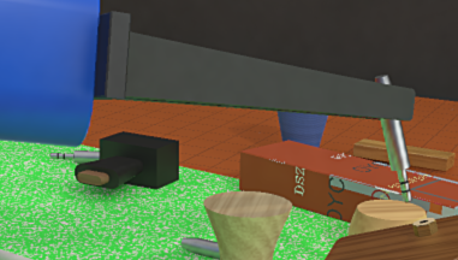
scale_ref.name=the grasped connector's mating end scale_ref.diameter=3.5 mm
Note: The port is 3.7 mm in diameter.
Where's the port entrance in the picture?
[423, 221]

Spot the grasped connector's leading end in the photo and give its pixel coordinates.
[408, 201]

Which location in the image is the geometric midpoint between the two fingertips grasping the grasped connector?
[400, 105]

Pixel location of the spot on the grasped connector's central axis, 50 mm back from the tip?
[381, 76]

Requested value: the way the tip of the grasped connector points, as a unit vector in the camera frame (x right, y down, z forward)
[0.22, 0.92, 0.33]

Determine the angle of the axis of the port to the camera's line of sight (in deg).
75 degrees

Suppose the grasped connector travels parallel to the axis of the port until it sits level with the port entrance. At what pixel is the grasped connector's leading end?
[413, 225]

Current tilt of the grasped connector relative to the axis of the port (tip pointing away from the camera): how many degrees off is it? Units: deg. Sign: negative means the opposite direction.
2

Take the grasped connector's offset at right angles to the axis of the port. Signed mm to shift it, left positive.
-4 mm

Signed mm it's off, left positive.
4 mm

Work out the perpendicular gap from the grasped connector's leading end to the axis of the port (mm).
5 mm
